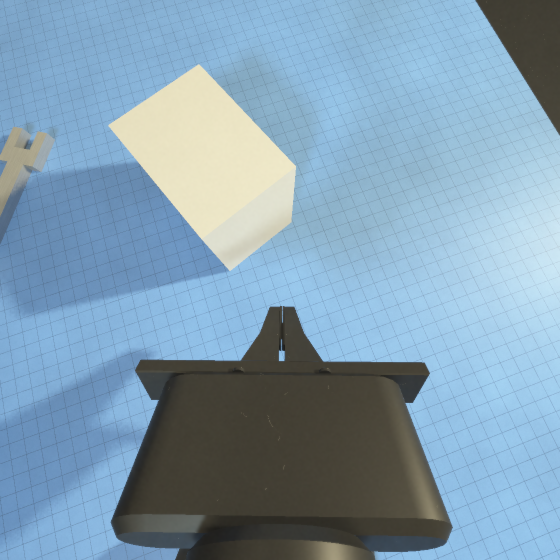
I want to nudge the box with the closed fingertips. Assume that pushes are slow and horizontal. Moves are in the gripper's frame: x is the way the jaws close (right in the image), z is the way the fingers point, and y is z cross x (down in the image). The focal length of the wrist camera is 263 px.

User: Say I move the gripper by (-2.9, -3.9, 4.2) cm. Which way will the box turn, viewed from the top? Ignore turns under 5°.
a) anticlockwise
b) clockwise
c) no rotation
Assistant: c

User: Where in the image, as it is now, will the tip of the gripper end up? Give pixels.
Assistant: (234, 213)

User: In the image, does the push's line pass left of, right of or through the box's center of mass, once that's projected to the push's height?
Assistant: Through it
